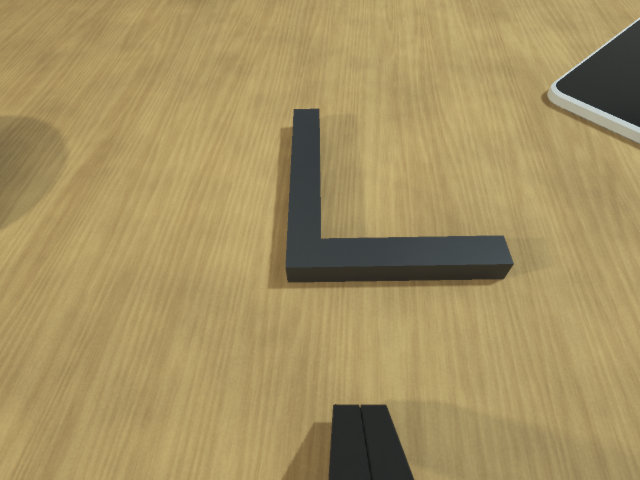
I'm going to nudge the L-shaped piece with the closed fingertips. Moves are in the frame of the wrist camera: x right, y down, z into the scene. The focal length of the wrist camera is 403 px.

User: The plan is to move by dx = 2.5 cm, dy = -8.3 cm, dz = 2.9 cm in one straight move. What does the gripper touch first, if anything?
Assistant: Nothing
